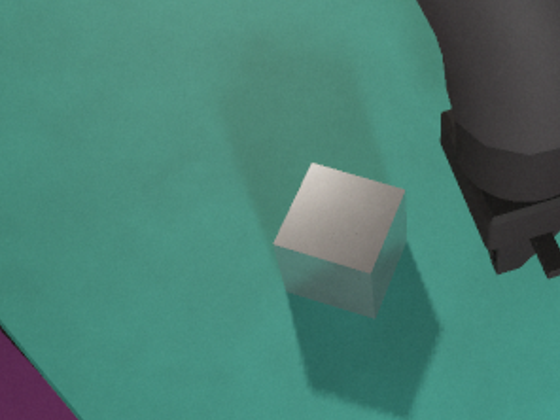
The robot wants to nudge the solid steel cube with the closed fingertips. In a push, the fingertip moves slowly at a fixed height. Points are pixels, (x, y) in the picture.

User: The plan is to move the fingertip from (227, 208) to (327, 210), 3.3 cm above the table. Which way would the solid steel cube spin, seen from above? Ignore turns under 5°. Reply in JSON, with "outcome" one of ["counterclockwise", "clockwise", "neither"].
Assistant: {"outcome": "clockwise"}
